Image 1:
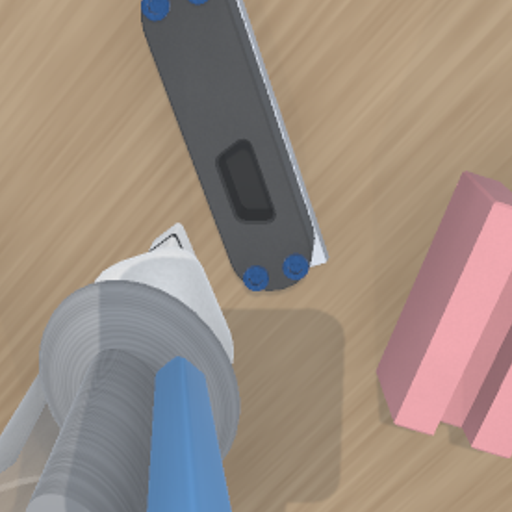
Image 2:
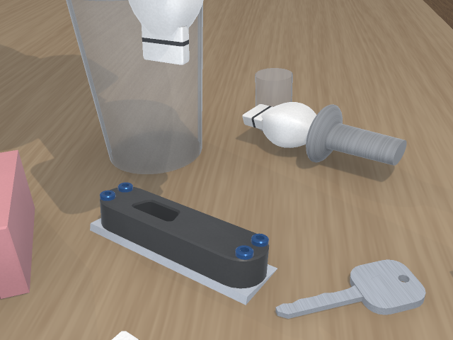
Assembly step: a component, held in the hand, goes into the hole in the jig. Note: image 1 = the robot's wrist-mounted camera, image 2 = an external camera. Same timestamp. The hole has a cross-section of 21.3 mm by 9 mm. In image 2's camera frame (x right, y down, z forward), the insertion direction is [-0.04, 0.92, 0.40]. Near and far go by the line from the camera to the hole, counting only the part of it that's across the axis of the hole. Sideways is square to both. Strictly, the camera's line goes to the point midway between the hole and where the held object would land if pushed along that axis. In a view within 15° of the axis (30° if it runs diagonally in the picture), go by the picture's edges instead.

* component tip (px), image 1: [183, 270]
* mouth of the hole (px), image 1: [244, 185]
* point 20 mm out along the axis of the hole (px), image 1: [234, 210]
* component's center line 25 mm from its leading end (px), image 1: [162, 327]
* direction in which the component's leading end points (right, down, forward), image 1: [0.16, -0.46, 0.87]
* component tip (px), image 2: [168, 60]
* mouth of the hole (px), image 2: [157, 209]
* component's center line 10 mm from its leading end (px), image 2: [167, 33]
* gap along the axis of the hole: 62 mm
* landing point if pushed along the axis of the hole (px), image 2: [168, 208]
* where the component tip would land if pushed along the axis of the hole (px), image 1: [226, 178]
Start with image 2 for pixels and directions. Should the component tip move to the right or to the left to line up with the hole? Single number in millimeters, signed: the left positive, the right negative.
5
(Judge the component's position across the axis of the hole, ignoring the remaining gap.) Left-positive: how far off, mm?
-5 mm
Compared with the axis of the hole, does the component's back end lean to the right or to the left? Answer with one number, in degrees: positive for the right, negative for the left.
-2
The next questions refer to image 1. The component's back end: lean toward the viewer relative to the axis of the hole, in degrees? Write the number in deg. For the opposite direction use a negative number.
-1
